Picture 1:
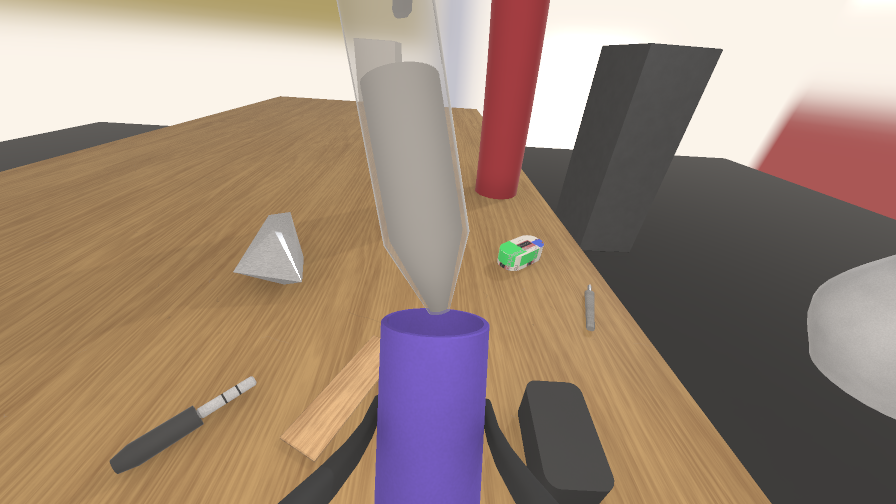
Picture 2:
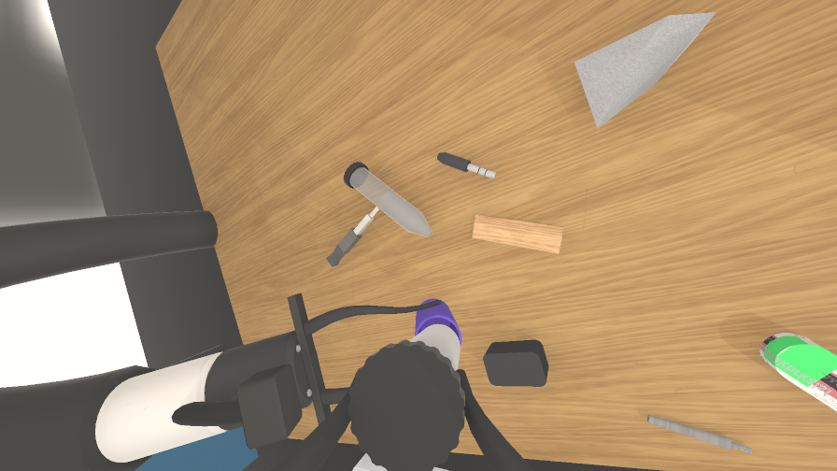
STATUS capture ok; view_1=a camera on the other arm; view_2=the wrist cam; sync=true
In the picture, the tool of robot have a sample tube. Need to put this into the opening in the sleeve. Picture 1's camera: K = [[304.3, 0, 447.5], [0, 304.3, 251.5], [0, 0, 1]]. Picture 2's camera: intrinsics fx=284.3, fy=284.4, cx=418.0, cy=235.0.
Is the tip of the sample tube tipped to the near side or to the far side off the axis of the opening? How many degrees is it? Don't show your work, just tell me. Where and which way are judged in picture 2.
11° to the far side
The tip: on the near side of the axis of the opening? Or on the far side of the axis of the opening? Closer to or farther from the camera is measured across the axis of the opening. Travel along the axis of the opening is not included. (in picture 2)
Far side
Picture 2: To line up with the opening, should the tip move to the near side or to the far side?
Near side
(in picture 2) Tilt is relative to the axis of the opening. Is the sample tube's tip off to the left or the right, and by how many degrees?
The right, 7°
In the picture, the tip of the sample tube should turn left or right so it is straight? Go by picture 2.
left
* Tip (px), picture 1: (439, 311)
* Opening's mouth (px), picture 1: (435, 320)
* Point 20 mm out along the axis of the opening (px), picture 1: (438, 256)
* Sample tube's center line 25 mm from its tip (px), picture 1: (426, 234)
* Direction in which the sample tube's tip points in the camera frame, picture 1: [0.16, 0.98, 0.15]
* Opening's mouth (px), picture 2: (438, 339)
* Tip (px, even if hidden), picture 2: (441, 340)
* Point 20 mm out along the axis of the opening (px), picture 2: (440, 348)
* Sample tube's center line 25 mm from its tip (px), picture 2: (438, 346)
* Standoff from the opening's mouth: 2.4 mm
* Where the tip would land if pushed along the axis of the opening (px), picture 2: (441, 339)
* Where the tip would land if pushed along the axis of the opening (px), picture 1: (438, 318)
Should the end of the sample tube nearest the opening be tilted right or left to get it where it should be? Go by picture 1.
left
